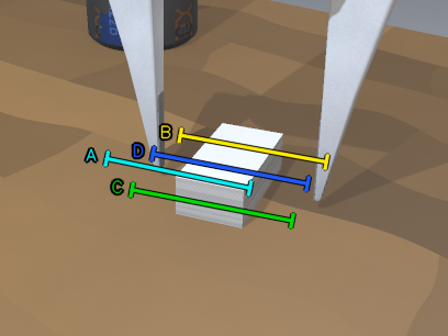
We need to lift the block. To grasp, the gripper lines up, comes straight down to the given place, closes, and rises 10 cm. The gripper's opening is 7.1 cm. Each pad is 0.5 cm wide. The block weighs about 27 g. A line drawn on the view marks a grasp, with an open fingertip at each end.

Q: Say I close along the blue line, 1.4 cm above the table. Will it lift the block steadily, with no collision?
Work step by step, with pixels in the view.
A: Open fingertips: (152, 153) and (307, 183)
Way in: clear.
The fingers overlap it by 0.4 cm from their tips.
Width at the pads: 2.9 cm
Once gripped, the pads press on it head-on.
Weight: about 27 g
Center of mass: (231, 172), 0.6 cm horizontally from the middle of where it's gripped
The pads can hold that.
Answer: Yes.
